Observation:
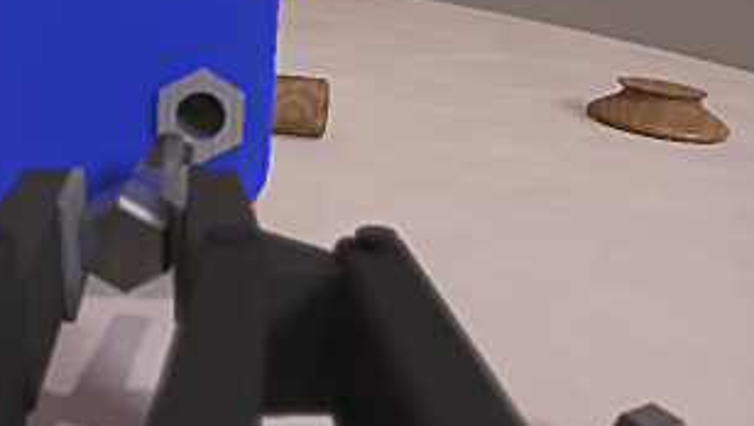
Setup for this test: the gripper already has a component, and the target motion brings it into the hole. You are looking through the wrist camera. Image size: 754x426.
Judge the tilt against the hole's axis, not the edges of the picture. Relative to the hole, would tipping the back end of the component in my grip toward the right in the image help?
Yes

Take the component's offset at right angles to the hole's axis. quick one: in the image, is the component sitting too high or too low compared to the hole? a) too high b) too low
b

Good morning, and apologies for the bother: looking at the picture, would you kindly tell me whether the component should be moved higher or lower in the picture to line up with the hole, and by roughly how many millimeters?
Higher, by 3.8 mm

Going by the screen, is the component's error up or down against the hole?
The error is down on the screen.

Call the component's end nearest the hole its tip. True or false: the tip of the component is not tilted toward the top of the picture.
False

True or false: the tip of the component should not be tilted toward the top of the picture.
True

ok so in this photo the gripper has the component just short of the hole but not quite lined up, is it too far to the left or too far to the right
too far to the left

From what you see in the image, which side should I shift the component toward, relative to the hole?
The right

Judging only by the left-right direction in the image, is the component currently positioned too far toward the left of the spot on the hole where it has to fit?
Yes
